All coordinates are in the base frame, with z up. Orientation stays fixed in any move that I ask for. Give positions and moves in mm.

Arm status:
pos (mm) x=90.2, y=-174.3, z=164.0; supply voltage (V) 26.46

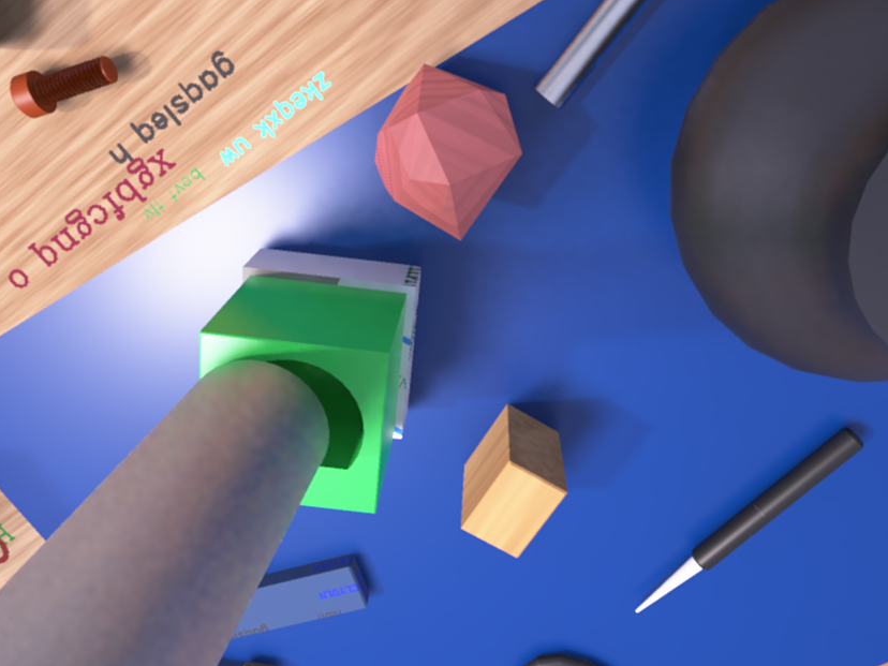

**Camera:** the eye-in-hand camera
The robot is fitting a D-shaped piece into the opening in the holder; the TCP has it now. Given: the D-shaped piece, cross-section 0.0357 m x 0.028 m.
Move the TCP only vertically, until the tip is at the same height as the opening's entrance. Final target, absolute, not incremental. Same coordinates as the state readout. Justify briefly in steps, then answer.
Now at x=90.2, y=-174.3, z=164.0
Move by x=0.0, y=0.0, z=-2.4
x: 90.2 + 0.0 = 90.2
y: -174.3 + 0.0 = -174.3
z: 164.0 - 2.4 = 161.6
Final answer: x=90.2, y=-174.3, z=161.6

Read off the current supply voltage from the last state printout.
26.46 V
